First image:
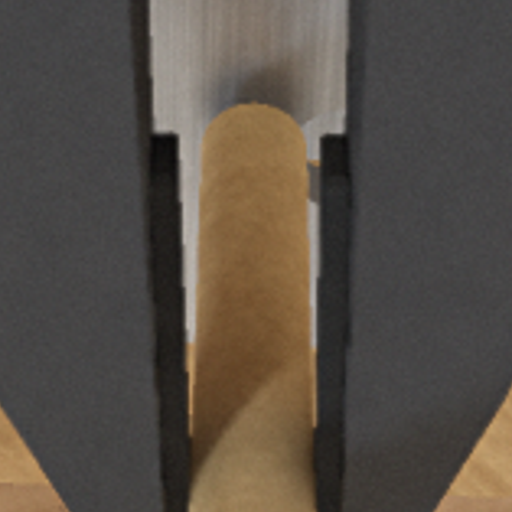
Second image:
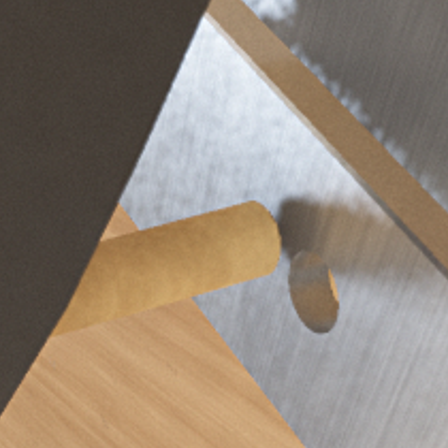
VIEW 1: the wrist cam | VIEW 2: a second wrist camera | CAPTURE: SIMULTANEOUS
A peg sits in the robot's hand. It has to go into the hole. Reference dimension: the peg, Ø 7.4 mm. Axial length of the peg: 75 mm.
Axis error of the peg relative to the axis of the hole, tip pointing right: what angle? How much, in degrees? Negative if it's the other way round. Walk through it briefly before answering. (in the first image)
Tip at [254, 146]
30 mm back along its center line: [252, 429]
If it were straight, that would be at [256, 431]
The difference has a component of 4.0 px left
At about 16.36 px/mm, that's 4.0 / 16.36 = 0.2 mm
Its rear end leans asin(0.2 / 30) = 0° that way
=> 0
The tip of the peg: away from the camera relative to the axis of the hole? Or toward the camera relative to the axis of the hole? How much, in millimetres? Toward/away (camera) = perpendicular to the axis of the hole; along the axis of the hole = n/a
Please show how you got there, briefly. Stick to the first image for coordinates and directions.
The first image: tip at [254, 146], hole at [344, 160]
The second image: tip at [262, 237], hole at [312, 292]
Let g be the gap along the axis, d the offset away from the first image's camera, and s the offset to the right in the first image
s ≈ -6.4 mm
In the first image it looks -1.3 mm out along the axis: 0.56 g + 0.83 d + 0.03 s = -1.3
In the second image it looks 3.2 mm out along the axis: 0.85 g + 0.38 d - 0.37 s = 3.2
Solving: g = 2.3 mm, d = -2.9 mm
=> Toward, 2.9 mm
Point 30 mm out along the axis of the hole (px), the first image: [361, 438]
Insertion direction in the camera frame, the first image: [-0.04, -0.77, 0.64]
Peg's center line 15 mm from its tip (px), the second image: [127, 274]
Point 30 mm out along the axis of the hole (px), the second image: [36, 377]
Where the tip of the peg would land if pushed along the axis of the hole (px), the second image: [282, 231]
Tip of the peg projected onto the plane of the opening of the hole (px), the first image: [253, 127]
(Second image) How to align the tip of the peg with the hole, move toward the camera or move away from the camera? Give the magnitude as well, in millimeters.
Toward, 2.6 mm
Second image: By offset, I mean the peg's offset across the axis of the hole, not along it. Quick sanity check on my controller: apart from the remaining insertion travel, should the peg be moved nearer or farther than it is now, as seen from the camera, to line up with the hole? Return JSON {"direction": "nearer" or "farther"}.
{"direction": "nearer"}
